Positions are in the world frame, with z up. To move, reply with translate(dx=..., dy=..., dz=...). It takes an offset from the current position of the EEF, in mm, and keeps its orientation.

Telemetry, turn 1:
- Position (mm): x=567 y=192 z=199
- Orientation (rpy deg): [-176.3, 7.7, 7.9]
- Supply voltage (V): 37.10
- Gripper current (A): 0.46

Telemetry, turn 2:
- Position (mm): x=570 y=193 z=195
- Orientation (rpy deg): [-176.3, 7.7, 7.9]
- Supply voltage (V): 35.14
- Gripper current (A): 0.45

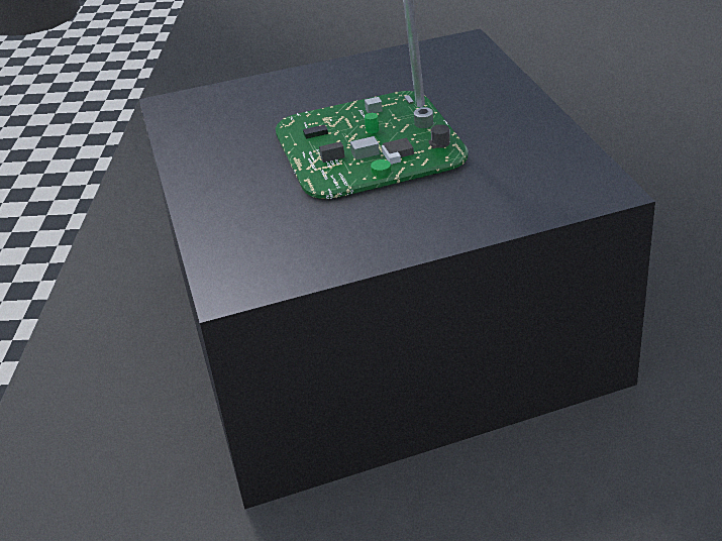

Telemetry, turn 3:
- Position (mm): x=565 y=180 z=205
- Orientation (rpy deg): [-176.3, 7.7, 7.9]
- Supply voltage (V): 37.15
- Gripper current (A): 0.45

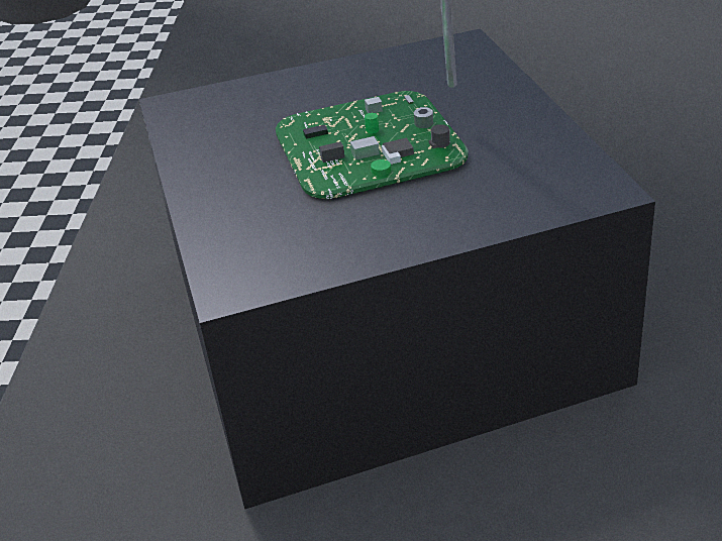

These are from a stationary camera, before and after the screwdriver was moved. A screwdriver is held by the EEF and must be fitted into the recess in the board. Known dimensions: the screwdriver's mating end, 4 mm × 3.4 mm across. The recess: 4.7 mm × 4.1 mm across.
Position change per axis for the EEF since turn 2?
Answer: x=-5 y=-13 z=10

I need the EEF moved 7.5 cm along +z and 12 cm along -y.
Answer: translate(dx=0, dy=-120, dz=75)
